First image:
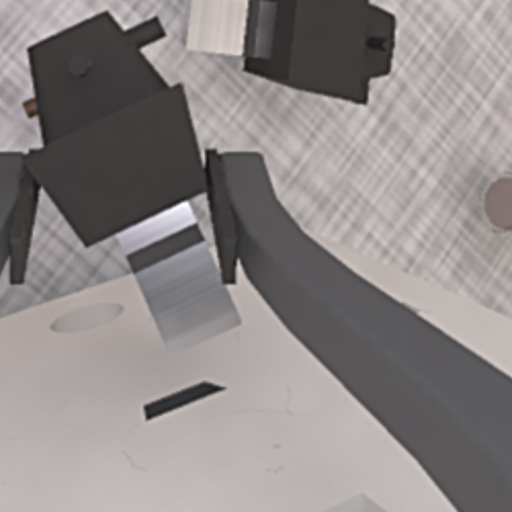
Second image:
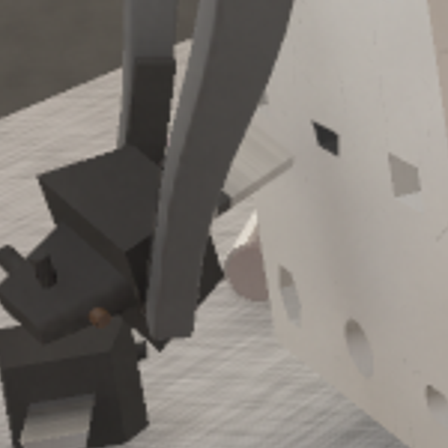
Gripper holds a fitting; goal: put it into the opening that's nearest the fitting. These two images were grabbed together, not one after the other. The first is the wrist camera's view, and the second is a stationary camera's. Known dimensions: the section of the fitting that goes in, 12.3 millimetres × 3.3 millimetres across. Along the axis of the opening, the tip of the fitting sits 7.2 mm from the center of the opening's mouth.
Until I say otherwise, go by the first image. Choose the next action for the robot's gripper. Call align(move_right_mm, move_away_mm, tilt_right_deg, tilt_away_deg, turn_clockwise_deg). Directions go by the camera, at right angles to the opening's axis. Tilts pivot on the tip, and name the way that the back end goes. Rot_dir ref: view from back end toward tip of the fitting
align(-5.5, -3.0, 15, -13, -25)
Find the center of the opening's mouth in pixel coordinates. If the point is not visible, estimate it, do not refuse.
(180,398)
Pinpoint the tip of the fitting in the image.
(207,338)
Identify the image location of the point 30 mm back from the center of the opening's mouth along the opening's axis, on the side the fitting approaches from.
(148,207)
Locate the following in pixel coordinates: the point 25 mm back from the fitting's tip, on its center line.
(138,187)
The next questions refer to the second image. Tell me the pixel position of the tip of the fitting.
(275,145)
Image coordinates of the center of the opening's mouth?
(326,139)
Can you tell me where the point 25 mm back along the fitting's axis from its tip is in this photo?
(157,224)
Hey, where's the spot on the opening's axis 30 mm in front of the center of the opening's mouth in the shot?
(157,179)
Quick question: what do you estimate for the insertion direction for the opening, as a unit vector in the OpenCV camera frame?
[0.88, -0.20, 0.44]
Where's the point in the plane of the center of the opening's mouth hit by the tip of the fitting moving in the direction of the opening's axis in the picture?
(315,135)
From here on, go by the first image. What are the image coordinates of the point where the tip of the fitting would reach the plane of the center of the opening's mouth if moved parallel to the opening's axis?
(214,383)
